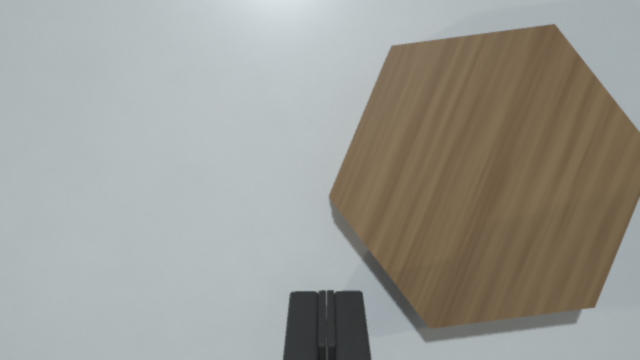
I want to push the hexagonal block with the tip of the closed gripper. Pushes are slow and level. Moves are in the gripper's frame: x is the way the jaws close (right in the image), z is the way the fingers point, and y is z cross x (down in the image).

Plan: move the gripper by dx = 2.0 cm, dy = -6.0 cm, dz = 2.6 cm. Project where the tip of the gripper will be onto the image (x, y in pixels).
(391, 90)

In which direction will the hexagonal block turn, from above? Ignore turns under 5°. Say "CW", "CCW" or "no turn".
CW
